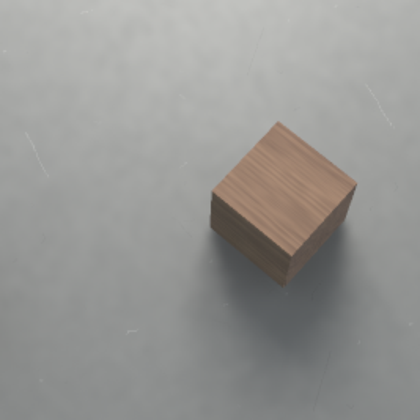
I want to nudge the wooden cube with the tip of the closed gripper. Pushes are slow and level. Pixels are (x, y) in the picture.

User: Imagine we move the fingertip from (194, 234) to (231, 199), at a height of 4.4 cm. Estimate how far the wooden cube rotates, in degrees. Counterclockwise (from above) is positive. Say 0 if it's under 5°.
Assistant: -16
